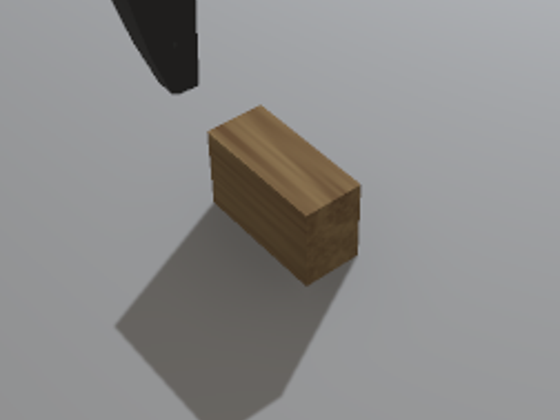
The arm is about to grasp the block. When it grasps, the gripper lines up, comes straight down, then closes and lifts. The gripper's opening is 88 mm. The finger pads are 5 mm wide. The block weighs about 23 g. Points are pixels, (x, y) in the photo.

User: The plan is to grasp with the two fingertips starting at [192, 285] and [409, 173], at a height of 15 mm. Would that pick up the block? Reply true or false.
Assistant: true
